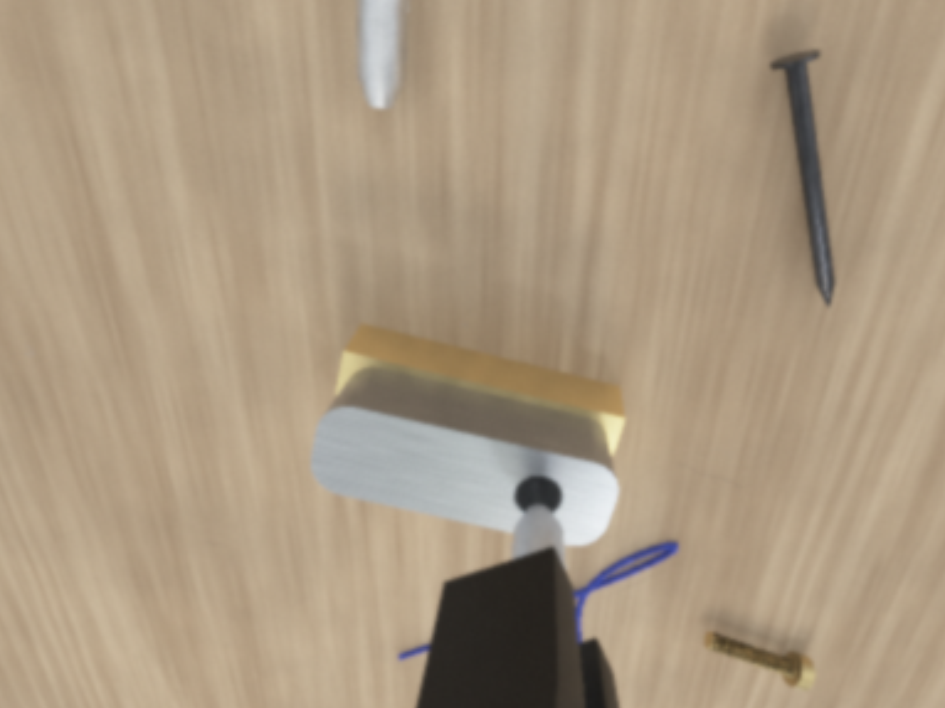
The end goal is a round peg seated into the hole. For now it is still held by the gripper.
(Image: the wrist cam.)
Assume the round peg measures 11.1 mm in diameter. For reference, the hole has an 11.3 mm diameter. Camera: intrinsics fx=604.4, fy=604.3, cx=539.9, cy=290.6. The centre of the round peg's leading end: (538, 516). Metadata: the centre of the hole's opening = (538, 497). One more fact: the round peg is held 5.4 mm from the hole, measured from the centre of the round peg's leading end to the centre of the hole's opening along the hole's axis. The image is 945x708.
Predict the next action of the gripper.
Swing the round peg's rear end 4° away from the camera, pivoting on its leading end. Shift the round peg 1.3 mm toward the camera. Then guide it straight in.

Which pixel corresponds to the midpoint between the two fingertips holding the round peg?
(531, 630)

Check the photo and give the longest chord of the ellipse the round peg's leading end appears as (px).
26 px

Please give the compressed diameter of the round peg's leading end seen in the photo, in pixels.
23 px

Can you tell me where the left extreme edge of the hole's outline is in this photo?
(514, 497)

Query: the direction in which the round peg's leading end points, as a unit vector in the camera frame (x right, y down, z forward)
[0.00, -0.23, 0.97]

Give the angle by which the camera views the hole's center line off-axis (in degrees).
36°

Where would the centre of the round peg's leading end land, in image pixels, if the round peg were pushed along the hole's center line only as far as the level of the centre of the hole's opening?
(538, 501)

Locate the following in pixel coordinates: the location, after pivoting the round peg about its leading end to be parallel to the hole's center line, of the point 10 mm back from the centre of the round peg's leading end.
(538, 546)

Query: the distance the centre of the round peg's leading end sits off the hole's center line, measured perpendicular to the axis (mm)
1.3 mm
